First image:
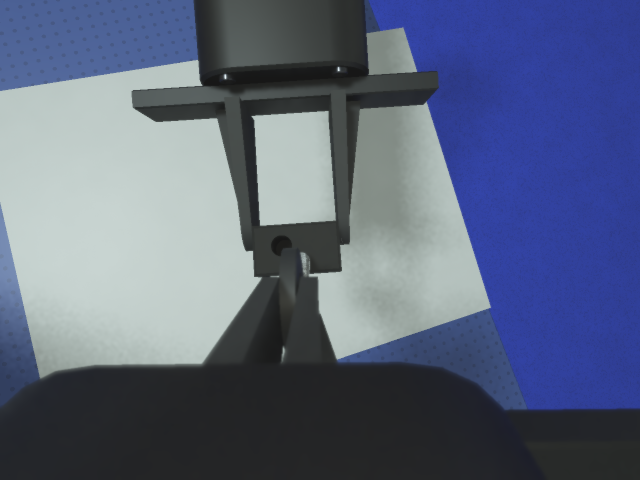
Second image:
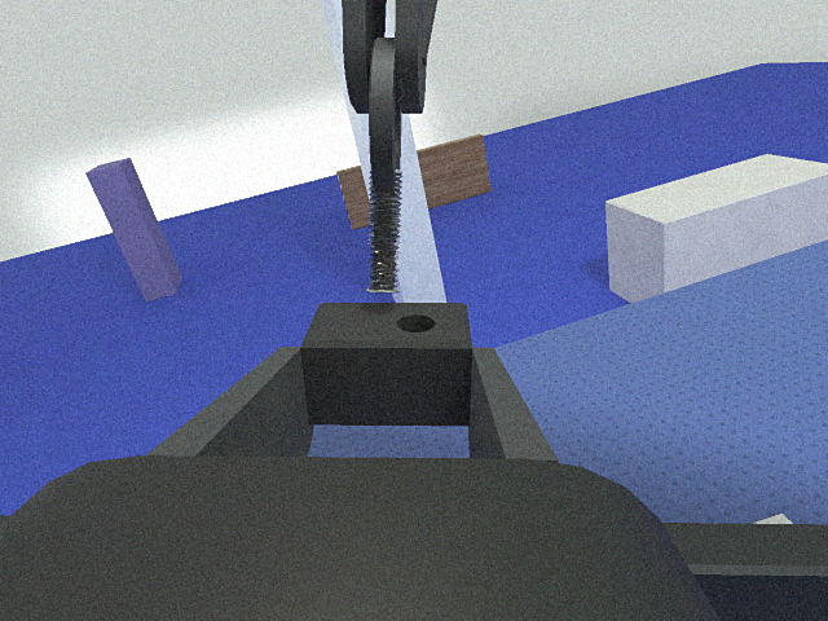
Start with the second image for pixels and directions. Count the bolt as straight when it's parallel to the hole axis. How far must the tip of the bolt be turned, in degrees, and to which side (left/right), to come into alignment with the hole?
3 degrees, right
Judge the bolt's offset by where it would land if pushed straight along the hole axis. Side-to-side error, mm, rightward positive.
-6 mm
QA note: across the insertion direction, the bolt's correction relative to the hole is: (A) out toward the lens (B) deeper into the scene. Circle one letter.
A
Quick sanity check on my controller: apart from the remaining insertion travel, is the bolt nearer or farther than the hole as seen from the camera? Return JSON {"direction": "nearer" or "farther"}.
{"direction": "farther"}
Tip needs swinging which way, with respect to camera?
Away from the camera.
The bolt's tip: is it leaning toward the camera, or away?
toward
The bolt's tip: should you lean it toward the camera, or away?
away
